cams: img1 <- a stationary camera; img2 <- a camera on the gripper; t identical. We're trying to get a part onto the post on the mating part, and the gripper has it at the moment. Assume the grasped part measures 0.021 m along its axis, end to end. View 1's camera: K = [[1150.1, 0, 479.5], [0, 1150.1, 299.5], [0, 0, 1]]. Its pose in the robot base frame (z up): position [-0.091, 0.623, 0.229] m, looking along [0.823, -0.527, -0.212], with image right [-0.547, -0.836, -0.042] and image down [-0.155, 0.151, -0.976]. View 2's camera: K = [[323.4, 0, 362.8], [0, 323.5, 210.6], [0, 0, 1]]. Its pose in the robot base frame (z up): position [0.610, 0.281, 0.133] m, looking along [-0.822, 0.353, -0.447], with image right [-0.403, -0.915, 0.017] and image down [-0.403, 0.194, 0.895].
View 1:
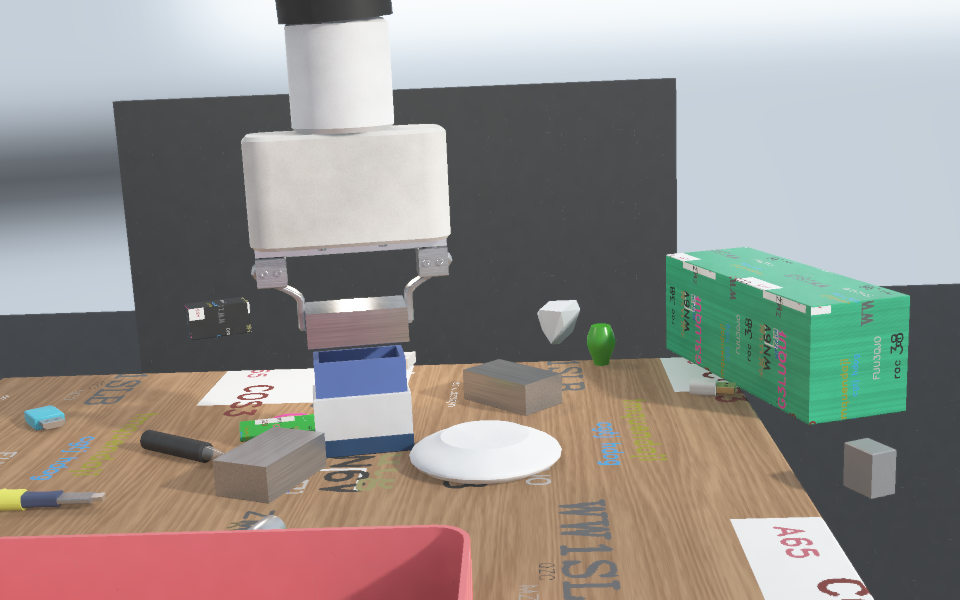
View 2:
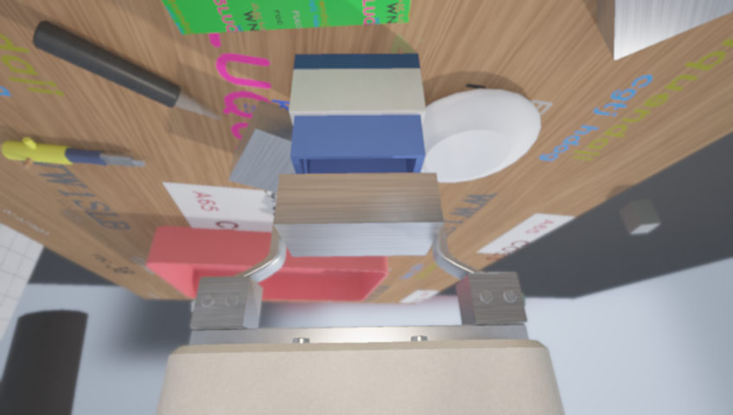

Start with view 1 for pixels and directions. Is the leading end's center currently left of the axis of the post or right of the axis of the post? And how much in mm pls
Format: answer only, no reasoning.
0.0 mm

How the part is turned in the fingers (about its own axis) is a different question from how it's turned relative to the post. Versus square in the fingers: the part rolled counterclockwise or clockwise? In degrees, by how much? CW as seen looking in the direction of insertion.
0 degrees

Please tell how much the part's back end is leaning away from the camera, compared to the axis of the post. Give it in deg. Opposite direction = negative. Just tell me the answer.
0

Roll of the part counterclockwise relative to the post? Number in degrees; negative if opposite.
0
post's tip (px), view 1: (358, 354)
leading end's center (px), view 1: (357, 338)
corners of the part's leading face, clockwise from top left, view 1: (307, 335), (403, 328), (409, 341), (308, 349)
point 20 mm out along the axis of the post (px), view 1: (356, 321)
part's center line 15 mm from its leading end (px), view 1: (355, 313)
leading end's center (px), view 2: (358, 195)
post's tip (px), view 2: (358, 176)
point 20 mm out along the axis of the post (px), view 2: (358, 218)
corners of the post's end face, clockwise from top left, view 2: (290, 156), (425, 155), (414, 192), (302, 193)
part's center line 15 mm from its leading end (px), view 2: (359, 228)
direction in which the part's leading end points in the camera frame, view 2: [-0.02, -0.89, 0.45]
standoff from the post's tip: 9.5 mm
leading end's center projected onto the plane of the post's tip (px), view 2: (358, 176)
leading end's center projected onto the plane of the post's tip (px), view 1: (358, 354)
